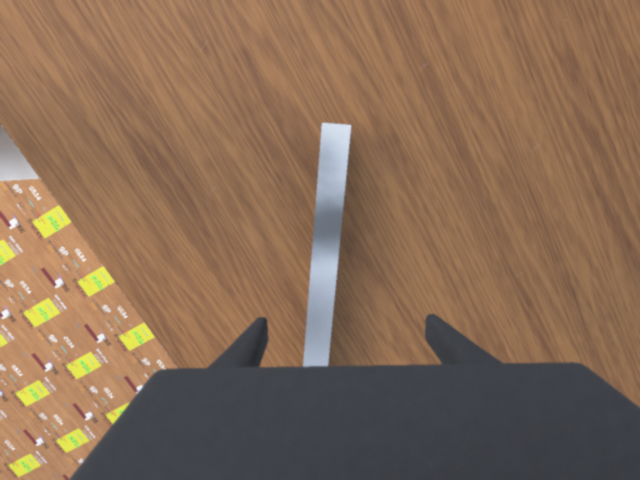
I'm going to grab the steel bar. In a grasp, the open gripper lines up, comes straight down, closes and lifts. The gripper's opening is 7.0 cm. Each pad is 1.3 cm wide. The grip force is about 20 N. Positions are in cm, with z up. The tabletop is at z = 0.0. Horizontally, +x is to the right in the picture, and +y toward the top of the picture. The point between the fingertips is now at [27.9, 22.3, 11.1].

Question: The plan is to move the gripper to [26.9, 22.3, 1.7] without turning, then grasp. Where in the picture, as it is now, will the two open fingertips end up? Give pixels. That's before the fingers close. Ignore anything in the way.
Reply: [274, 267] and [372, 266]

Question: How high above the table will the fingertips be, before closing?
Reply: 1.7 cm

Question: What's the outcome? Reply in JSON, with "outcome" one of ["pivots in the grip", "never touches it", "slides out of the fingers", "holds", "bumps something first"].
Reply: {"outcome": "holds"}

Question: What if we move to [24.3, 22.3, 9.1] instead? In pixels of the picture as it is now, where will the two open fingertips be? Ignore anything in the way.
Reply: [203, 310] and [342, 307]

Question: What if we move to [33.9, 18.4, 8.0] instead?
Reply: [385, 367] and [510, 365]
